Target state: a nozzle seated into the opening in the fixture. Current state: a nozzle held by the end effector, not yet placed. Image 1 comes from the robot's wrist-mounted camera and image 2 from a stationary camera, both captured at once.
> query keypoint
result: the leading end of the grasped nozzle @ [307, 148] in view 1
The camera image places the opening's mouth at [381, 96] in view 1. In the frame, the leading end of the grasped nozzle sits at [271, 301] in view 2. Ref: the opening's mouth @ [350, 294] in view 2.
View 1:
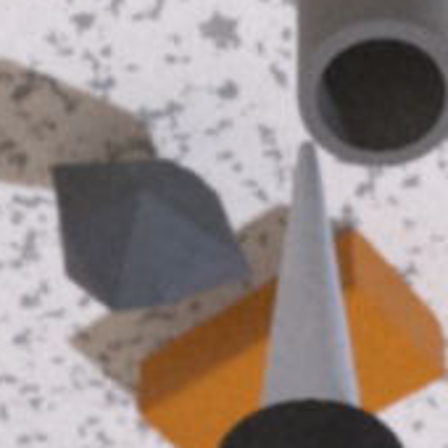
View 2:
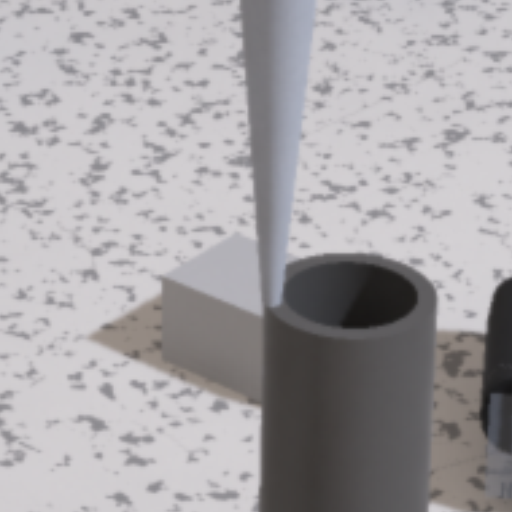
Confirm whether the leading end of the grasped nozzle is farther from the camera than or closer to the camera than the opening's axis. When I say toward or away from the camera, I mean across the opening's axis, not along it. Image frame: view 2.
Closer
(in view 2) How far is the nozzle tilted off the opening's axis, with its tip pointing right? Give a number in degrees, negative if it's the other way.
0
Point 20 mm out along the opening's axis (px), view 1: [389, 207]
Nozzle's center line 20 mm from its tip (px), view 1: [308, 265]
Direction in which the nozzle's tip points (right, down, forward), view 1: [-0.01, -0.69, 0.72]
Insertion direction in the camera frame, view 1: [-0.01, -0.68, 0.73]
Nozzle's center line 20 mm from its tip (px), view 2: [275, 117]
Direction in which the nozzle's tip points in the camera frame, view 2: [-0.02, 0.96, 0.29]
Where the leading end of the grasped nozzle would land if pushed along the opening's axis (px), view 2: [270, 316]
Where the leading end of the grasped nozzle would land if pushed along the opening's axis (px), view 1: [307, 139]
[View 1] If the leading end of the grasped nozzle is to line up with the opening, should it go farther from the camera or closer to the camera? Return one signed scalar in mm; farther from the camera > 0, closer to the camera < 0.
-4.9
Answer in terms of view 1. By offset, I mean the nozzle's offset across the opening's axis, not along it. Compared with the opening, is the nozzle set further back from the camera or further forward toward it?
Further back
